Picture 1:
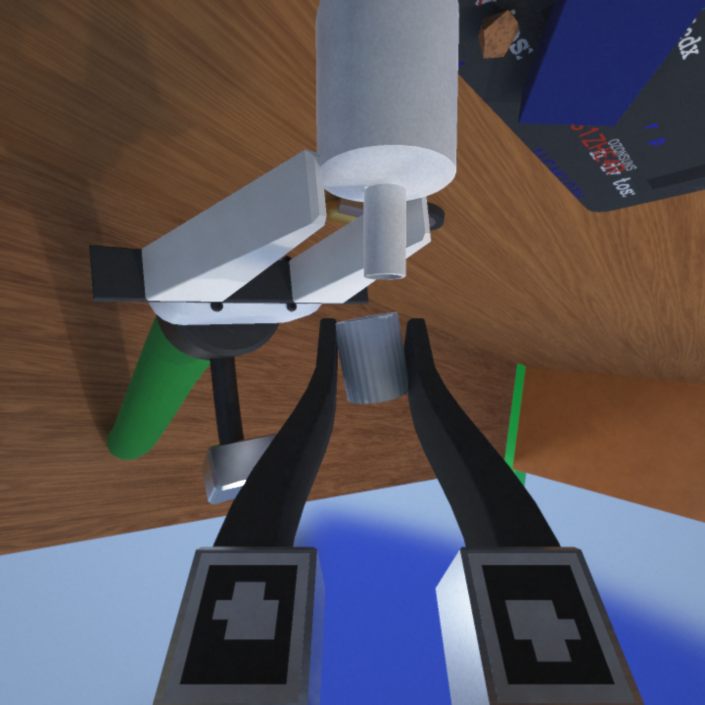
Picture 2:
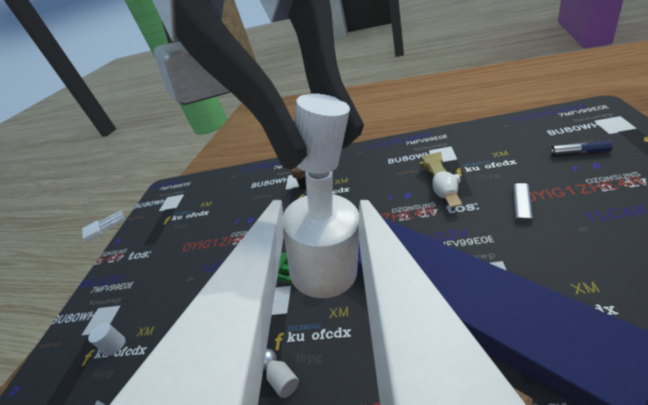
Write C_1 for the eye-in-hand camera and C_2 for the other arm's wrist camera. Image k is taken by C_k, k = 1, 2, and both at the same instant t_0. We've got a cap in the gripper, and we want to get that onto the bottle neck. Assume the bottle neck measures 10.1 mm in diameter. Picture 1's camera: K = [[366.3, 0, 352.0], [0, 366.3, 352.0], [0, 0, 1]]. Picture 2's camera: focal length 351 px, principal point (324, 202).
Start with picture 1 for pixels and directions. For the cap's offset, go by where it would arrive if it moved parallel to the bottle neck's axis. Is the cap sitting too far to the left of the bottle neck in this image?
Yes
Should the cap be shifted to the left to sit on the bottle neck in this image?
No
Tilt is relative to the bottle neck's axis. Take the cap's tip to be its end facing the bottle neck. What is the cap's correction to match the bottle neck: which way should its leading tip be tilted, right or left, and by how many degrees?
Right, 10 degrees
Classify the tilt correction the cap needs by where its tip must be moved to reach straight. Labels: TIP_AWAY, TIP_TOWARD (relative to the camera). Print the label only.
TIP_AWAY
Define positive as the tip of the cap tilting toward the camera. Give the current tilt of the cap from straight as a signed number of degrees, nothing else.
4
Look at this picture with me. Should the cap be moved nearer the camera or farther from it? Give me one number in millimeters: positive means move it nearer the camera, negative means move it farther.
+4.2 mm
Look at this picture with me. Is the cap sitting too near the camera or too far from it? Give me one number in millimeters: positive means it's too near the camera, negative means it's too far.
-4.2 mm
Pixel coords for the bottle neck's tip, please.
(384, 277)
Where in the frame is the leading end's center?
(365, 317)
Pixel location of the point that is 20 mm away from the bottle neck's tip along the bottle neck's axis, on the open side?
(384, 359)
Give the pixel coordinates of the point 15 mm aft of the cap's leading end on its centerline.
(375, 374)
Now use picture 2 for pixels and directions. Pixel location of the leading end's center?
(314, 160)
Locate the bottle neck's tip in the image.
(318, 172)
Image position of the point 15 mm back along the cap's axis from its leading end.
(320, 119)
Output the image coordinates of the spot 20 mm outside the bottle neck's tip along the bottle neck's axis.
(316, 124)
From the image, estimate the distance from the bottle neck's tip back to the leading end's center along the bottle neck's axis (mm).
9.7
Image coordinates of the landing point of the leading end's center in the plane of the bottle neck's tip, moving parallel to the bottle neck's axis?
(315, 182)
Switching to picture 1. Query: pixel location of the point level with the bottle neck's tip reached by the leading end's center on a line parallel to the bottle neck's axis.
(365, 279)
